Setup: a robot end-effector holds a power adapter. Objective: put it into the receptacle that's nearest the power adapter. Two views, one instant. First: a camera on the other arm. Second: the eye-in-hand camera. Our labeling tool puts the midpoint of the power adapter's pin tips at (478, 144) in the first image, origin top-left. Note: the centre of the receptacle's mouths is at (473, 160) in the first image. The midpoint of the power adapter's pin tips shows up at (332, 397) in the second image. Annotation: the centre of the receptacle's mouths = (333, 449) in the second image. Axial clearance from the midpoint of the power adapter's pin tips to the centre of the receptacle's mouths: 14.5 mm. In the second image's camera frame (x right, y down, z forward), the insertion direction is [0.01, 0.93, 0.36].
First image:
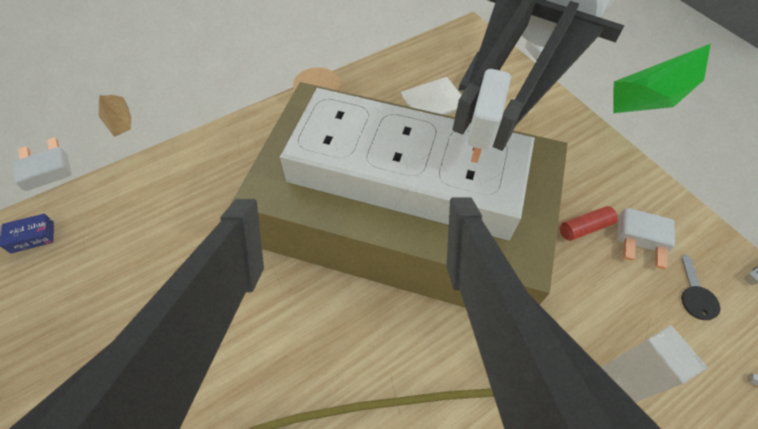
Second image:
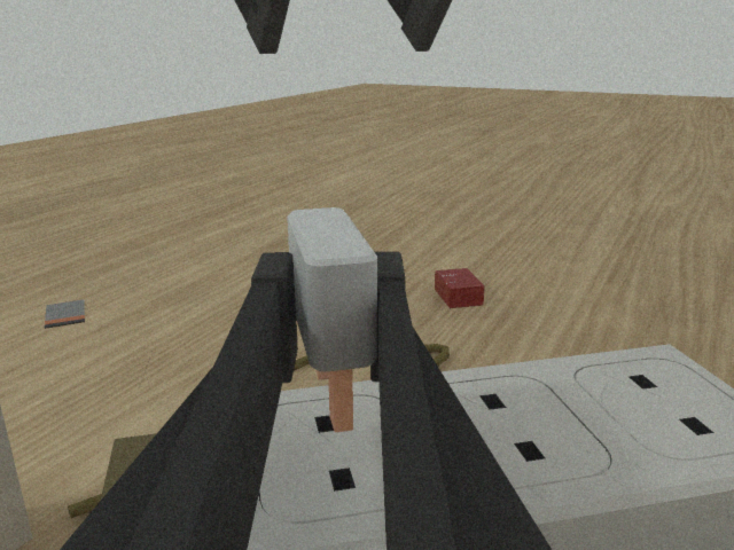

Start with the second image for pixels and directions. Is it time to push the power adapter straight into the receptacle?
Yes. It's lined up and straight, so guide it straight in.

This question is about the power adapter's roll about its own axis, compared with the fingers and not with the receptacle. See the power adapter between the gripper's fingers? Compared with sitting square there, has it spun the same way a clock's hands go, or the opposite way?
It has spun the opposite way to a clock's hands, by 12°.

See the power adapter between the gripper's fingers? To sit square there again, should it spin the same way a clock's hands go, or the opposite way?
It should spin the same way as a clock's hands, by 12°.
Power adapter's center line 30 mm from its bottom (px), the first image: (489, 107)
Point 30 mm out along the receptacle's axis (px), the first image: (483, 126)
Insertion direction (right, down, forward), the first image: [-0.01, 0.53, 0.85]
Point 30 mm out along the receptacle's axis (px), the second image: (330, 336)
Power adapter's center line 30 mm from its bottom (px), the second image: (329, 275)
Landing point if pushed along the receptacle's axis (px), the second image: (334, 450)
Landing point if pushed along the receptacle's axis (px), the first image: (473, 160)

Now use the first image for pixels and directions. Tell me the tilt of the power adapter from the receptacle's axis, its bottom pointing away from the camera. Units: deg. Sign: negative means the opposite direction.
0

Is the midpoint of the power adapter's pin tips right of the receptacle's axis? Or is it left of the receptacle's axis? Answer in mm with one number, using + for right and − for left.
-0.1
